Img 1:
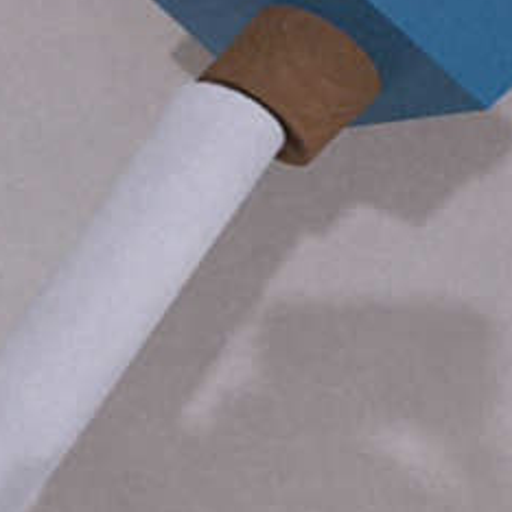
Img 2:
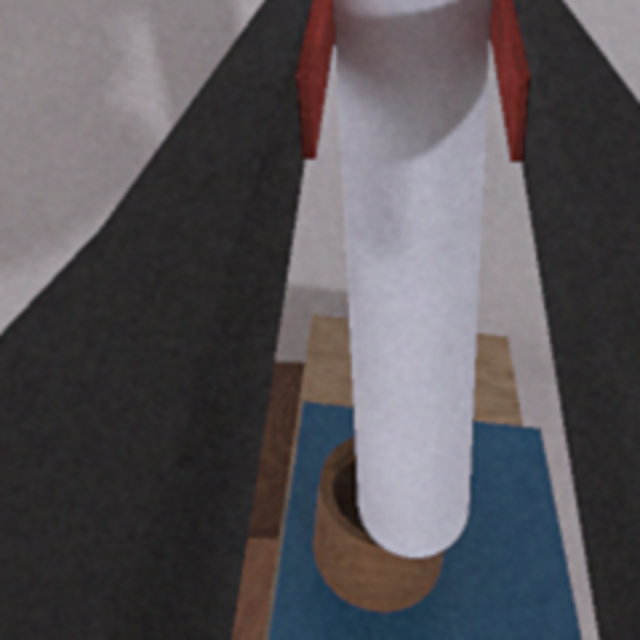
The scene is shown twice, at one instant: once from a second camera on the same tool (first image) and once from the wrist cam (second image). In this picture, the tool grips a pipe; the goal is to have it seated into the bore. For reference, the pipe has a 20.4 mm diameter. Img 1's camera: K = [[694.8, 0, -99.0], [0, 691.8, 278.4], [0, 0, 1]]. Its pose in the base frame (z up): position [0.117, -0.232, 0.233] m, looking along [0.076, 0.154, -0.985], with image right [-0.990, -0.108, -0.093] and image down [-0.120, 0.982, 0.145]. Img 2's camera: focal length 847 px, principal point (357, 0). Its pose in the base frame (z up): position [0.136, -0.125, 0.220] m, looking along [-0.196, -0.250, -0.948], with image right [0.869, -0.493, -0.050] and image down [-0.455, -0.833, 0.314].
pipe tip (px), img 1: (228, 117)
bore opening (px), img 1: (251, 121)
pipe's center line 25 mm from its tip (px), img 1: (150, 229)
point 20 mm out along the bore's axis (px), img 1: (175, 200)
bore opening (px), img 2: (386, 485)
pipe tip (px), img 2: (413, 500)
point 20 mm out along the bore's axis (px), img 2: (397, 404)
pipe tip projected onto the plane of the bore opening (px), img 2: (411, 515)
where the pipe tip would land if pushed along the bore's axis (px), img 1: (244, 101)

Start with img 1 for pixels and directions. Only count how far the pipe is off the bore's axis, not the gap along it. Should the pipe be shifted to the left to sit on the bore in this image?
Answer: No

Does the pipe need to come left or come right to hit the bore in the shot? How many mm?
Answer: Right, 3.4 mm

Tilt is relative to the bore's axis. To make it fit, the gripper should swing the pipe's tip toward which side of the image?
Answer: Right

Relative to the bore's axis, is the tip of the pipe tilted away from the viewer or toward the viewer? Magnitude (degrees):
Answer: 8° away

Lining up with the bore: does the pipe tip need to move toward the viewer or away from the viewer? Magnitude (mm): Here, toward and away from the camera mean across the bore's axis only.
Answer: 6.9 mm away

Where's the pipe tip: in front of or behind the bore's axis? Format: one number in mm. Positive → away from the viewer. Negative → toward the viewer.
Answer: -6.9

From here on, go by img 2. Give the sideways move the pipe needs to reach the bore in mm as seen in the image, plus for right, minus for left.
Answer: -5.5 mm

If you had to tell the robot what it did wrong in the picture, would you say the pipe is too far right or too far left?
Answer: I'd say it's too far right.
